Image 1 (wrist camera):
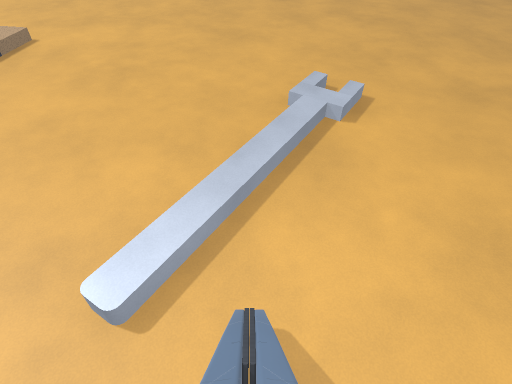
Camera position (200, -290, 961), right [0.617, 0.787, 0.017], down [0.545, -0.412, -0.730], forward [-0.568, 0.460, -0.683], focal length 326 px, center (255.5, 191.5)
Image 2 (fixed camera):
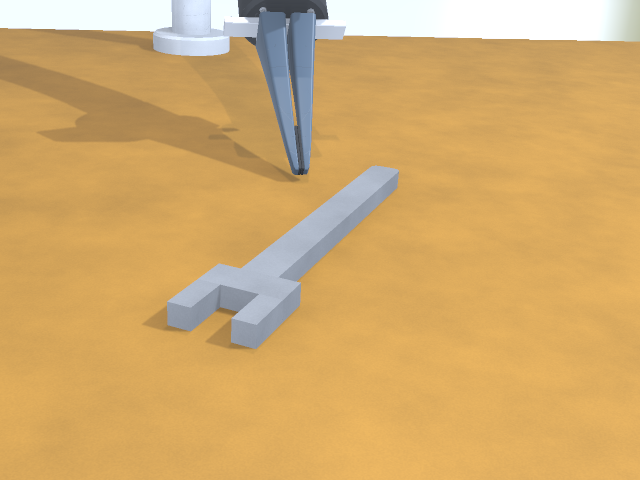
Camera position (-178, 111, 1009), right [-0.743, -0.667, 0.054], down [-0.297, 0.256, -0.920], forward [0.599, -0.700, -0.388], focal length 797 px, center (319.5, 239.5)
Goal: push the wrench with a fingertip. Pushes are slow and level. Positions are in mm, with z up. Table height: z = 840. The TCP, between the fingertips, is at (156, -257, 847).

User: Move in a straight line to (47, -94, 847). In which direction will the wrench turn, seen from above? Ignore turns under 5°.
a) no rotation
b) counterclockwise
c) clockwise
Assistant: b

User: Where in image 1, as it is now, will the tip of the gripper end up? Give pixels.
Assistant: (330, 88)
